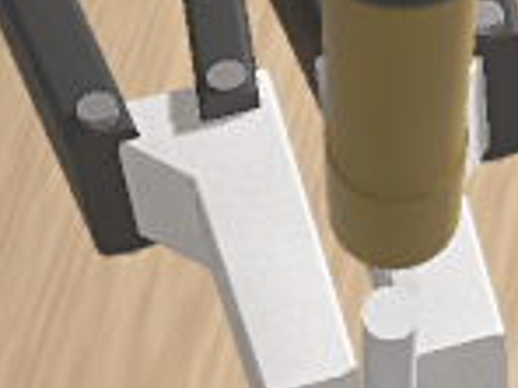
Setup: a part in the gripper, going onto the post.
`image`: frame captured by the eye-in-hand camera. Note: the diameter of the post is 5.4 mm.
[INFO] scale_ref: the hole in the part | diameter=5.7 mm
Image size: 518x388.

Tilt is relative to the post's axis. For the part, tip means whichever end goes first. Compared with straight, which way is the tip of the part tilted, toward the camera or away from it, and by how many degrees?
Away from the camera, 5.4°
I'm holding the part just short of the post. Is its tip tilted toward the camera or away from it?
Away from the camera.
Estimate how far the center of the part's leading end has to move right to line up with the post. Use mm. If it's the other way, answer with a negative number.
0
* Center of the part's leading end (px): (393, 207)
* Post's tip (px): (390, 313)
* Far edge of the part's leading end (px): (395, 145)
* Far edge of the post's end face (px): (391, 286)
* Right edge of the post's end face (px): (419, 313)
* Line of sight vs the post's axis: 24.1°
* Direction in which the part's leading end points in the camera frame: [-0.03, 0.50, 0.86]
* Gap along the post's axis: 22 mm
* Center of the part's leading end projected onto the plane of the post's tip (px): (391, 313)
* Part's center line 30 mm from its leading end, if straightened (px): (398, 20)
